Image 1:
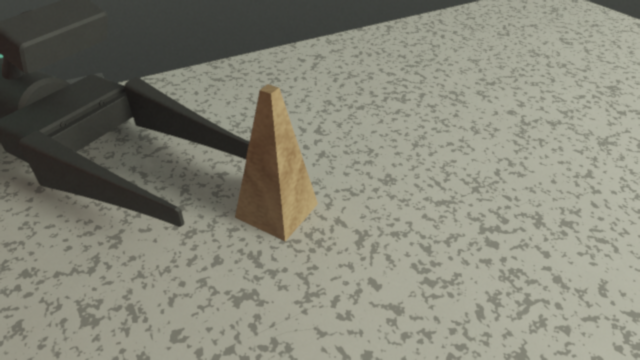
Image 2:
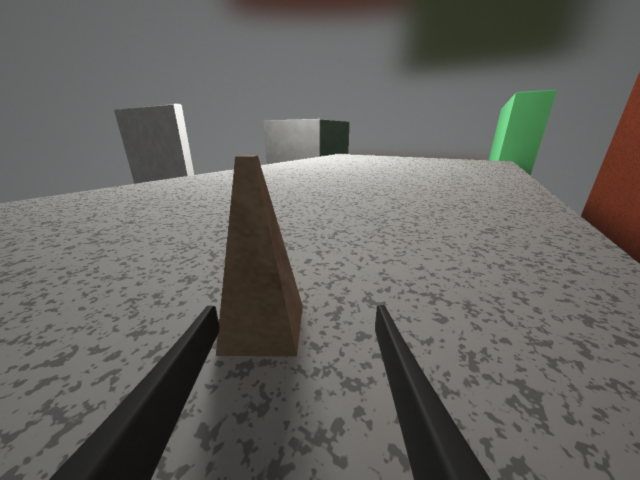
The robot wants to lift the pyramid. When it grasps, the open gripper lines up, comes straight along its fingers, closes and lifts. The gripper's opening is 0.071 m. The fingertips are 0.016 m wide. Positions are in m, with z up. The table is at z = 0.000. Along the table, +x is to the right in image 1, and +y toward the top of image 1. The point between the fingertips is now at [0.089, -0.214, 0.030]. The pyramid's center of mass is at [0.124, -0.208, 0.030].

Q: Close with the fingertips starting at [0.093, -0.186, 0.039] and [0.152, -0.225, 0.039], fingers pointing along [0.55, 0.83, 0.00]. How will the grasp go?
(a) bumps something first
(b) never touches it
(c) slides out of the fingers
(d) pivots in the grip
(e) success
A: e
